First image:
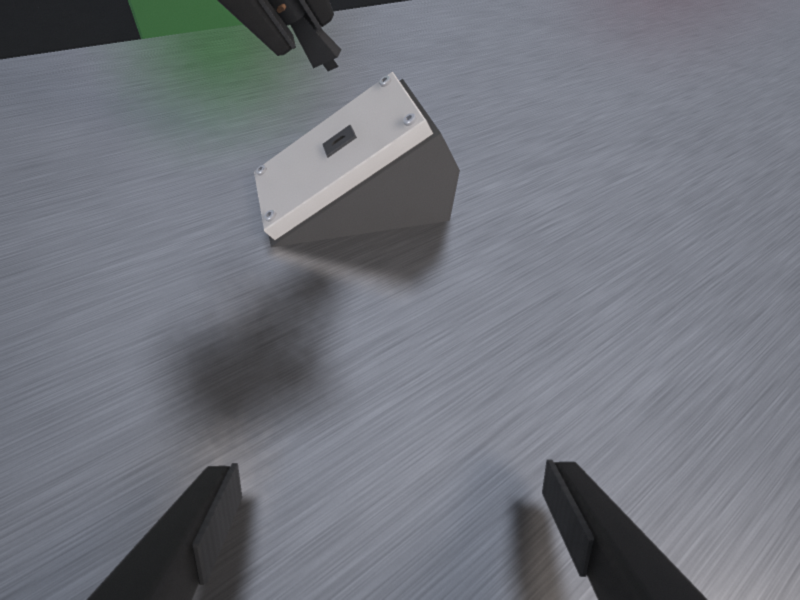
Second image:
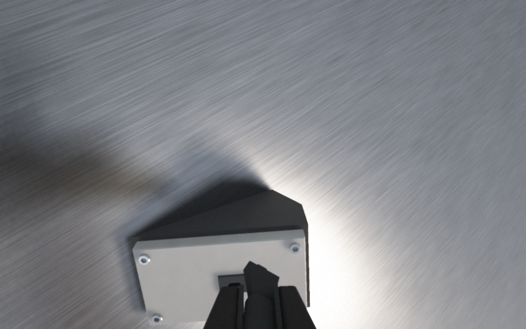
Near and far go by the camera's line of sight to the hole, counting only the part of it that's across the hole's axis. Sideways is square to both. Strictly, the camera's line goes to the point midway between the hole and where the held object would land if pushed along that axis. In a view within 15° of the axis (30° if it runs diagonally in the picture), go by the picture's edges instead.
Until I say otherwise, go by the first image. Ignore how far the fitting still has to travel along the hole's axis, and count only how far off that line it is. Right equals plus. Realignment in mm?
-17.4 mm

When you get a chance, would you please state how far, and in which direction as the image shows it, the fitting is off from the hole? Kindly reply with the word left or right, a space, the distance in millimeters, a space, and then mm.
right 17.4 mm

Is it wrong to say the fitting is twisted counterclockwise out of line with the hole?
Yes

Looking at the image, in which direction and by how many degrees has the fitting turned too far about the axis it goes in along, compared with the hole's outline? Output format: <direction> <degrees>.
clockwise 35

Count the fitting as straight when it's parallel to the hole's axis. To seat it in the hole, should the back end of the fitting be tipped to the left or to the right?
right

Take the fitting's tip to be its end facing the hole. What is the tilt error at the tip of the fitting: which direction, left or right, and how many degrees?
Right, 2°

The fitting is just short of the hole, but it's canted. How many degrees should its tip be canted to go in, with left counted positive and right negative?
+2°

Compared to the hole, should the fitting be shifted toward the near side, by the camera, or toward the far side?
Toward the near side, 20.7 mm.

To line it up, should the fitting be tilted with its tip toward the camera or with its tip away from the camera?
Tilt it 4° with its tip away from the camera.

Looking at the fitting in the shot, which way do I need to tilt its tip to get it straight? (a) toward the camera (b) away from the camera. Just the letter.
b
